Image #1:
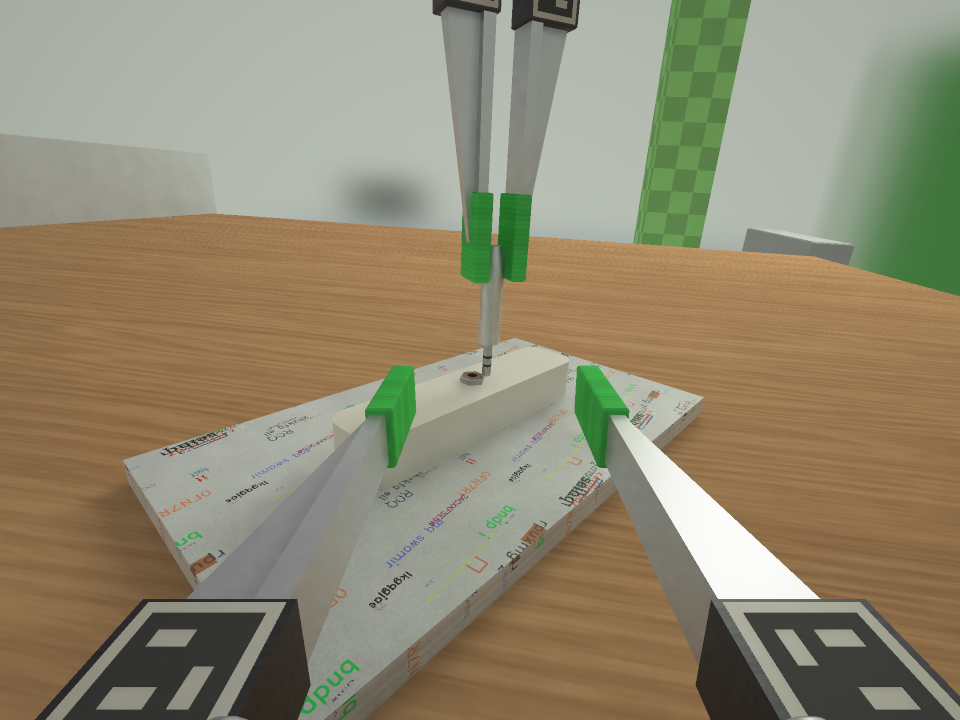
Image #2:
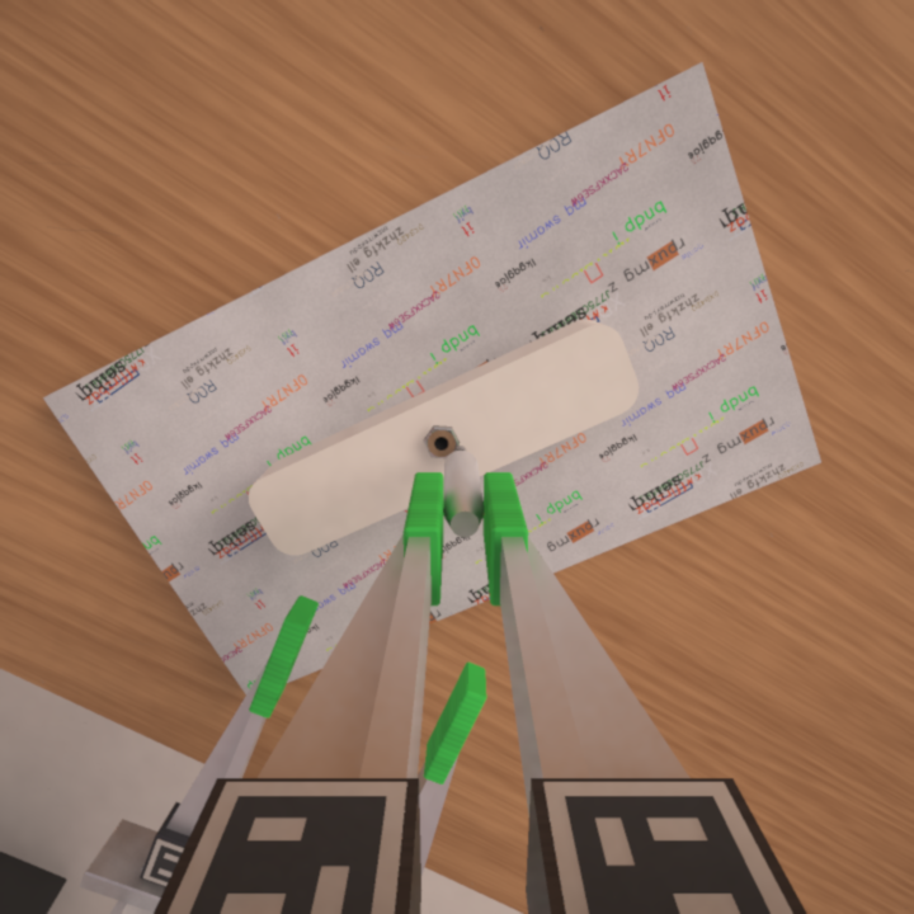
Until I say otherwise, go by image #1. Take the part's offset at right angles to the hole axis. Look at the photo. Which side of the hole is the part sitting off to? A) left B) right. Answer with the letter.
B
